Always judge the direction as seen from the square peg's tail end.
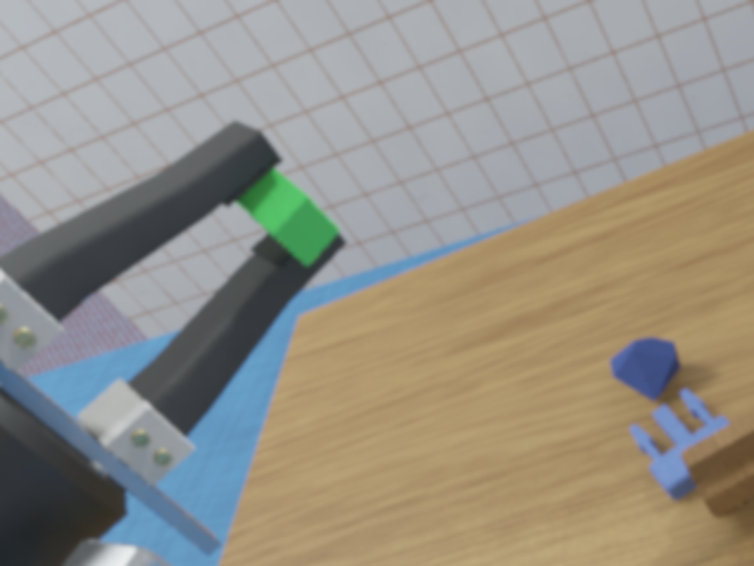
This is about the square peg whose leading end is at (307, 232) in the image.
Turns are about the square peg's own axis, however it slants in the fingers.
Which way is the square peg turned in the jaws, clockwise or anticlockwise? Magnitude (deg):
7.8° clockwise
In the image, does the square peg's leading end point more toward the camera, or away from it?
toward
